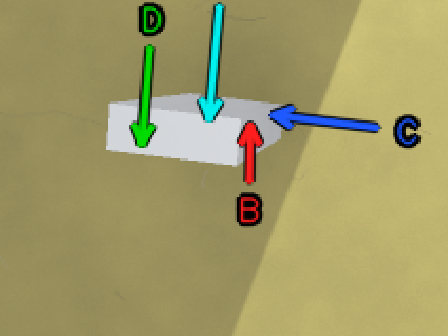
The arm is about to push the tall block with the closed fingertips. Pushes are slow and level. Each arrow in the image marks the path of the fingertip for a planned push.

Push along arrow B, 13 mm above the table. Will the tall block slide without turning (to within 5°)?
No.
